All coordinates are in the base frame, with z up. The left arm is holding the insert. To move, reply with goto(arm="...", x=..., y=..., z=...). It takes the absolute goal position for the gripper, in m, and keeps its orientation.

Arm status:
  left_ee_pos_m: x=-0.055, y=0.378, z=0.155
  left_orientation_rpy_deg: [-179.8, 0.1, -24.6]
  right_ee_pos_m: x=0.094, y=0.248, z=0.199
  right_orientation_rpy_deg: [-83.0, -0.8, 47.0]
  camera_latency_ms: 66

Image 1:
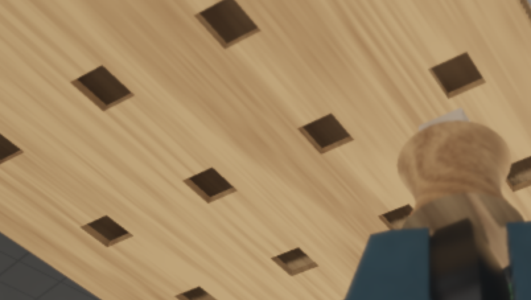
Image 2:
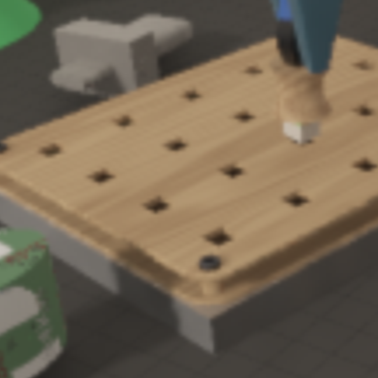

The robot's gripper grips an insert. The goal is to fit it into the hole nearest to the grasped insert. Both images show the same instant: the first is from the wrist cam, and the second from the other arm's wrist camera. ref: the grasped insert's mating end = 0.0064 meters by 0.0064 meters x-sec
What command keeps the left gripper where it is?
goto(arm="left", x=-0.055, y=0.378, z=0.155)
